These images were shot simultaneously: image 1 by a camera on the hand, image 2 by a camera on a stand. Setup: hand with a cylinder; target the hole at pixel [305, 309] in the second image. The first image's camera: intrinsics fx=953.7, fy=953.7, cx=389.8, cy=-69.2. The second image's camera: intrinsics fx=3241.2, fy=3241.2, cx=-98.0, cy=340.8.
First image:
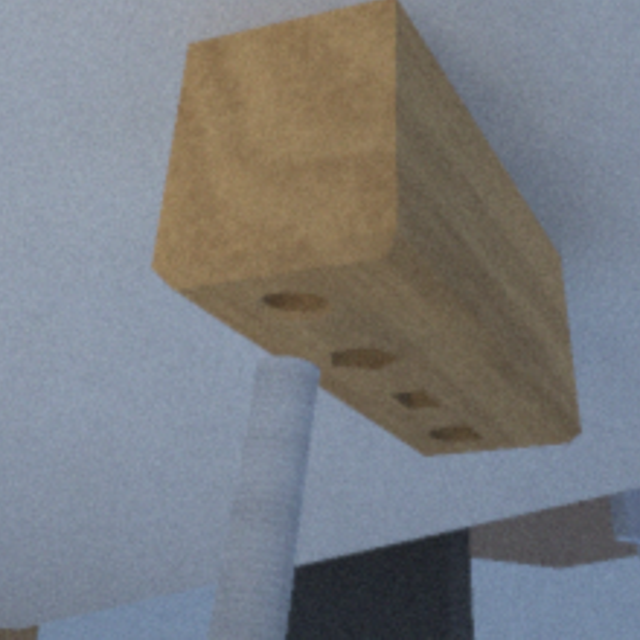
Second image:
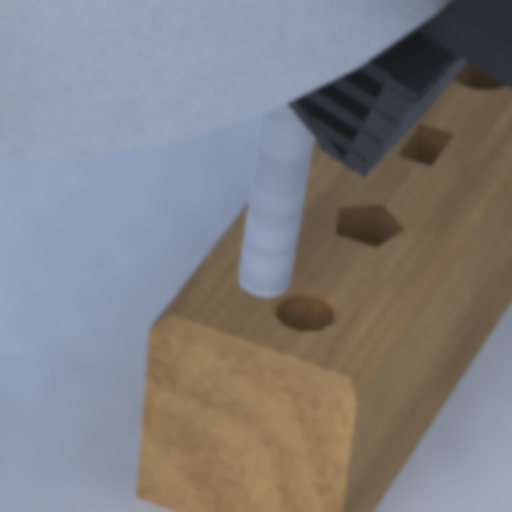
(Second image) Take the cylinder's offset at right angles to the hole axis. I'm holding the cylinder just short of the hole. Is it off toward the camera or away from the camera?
It's off toward the camera.
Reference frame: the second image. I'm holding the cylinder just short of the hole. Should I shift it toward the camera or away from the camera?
I should shift it away from the camera.
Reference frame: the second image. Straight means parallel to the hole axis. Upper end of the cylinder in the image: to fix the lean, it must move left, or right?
left
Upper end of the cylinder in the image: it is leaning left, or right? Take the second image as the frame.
right
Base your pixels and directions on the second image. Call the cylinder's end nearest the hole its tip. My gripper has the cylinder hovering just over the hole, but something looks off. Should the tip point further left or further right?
Further right.
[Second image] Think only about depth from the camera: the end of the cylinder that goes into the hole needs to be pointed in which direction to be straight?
Toward the camera
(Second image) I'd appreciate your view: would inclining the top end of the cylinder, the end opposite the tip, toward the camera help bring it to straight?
No
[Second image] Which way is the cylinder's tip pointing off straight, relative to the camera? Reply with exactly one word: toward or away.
away
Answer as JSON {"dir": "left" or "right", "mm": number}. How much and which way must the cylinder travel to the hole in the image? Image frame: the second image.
{"dir": "right", "mm": 4.3}
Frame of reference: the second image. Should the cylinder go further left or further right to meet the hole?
right
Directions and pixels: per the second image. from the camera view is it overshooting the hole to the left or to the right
to the left
